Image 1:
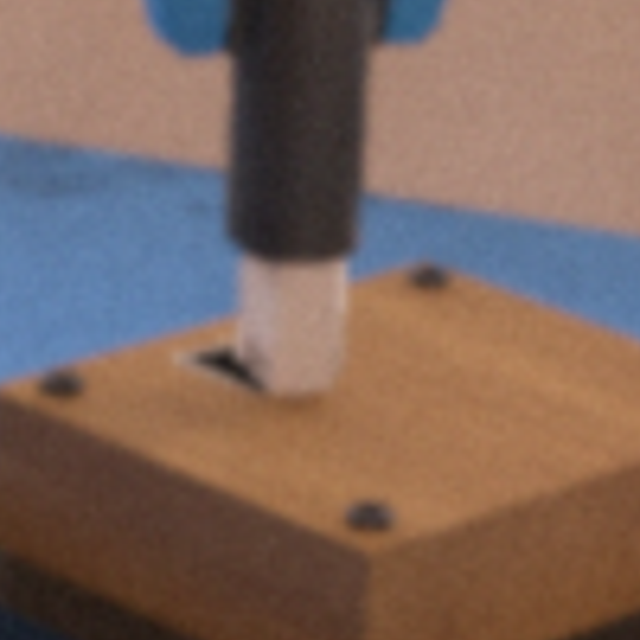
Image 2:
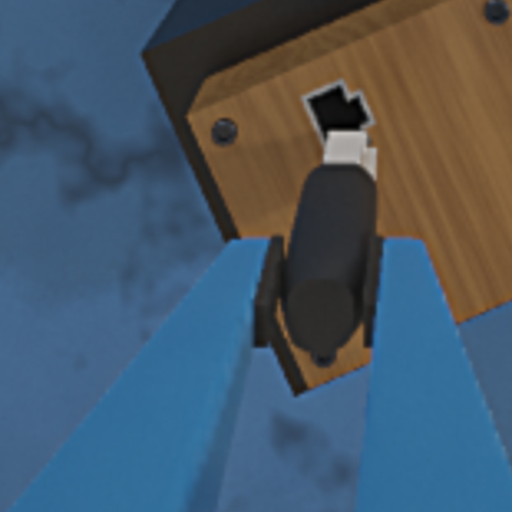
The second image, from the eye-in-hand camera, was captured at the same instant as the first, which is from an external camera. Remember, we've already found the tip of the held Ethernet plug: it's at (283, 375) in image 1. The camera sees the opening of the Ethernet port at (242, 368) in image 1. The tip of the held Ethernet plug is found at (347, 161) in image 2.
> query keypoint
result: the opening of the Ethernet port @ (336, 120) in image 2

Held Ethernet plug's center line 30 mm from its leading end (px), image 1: (298, 109)
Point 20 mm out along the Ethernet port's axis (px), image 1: (251, 193)
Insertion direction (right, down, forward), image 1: [-0.06, 0.93, 0.35]
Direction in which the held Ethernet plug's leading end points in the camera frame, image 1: [-0.06, 0.93, 0.35]
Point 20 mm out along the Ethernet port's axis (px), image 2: (325, 171)
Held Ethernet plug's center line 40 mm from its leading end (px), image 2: (325, 284)
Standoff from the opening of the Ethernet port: 1.5 mm
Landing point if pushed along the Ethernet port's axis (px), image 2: (347, 157)
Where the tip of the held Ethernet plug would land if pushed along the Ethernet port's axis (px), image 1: (283, 389)
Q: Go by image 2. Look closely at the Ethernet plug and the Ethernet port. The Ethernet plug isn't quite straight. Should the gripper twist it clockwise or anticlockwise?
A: anticlockwise
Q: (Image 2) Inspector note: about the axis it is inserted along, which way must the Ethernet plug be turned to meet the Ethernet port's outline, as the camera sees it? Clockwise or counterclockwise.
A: counterclockwise
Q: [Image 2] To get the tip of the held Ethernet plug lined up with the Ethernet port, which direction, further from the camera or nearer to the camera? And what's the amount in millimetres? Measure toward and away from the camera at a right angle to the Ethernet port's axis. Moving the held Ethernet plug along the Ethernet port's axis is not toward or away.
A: Nearer, 6.5 mm
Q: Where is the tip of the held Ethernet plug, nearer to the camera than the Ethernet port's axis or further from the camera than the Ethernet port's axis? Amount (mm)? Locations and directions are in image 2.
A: Further, 6.5 mm
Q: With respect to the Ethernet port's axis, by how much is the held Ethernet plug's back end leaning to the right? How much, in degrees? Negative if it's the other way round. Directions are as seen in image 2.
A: 0
